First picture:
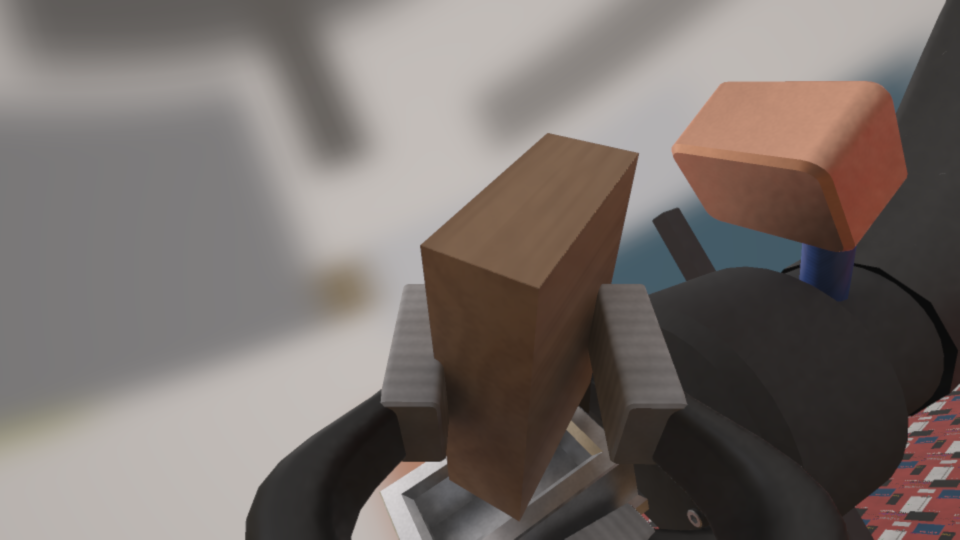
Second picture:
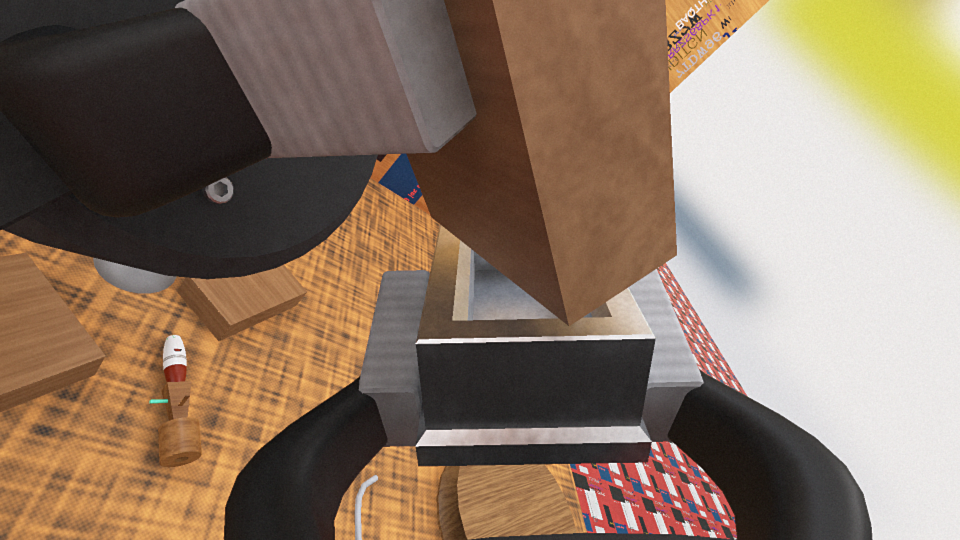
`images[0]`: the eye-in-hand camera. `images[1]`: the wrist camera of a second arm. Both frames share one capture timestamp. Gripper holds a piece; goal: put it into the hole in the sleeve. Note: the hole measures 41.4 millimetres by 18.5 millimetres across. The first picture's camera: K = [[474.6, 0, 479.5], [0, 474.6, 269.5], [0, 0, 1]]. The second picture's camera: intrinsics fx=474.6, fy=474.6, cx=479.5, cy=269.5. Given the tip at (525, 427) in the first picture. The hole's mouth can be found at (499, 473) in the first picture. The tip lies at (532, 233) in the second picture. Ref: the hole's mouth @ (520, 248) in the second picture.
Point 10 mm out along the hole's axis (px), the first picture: (489, 447)
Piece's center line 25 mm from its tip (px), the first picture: (530, 361)
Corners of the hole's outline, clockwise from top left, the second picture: (472, 209), (555, 207), (594, 309), (466, 312)
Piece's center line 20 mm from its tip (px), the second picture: (500, 109)
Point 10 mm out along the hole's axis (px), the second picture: (521, 196)
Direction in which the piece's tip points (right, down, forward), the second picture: [0.27, 0.78, 0.57]
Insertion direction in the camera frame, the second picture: [0.03, 0.88, 0.47]
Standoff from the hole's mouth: 8 mm
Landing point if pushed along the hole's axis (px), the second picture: (531, 275)
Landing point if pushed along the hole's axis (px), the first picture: (531, 447)

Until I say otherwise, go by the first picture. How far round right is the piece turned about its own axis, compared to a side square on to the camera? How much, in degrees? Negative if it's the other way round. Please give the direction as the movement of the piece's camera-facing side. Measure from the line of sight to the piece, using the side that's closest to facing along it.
-22.7

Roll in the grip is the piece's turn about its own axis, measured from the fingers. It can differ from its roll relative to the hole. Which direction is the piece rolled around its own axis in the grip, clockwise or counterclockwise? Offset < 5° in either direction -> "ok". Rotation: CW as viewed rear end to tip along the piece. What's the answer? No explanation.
Clockwise

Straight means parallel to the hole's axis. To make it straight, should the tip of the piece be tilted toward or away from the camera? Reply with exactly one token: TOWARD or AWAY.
TOWARD

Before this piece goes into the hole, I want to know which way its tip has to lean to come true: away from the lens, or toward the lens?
Toward the lens

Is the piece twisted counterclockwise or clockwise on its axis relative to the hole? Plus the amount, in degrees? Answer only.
28.9° counterclockwise

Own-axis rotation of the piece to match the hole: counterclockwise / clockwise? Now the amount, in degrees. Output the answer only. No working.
28.9° clockwise

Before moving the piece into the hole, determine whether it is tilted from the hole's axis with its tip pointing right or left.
Left

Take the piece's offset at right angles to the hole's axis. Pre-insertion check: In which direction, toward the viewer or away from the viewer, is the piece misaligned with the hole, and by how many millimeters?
Away from the viewer, 4 mm

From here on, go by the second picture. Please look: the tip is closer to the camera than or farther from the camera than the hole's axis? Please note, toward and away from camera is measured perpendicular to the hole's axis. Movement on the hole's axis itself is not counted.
Closer

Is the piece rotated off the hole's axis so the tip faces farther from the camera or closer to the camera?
Farther

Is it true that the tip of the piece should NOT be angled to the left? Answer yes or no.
no

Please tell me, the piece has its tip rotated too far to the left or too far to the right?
Too far to the right.
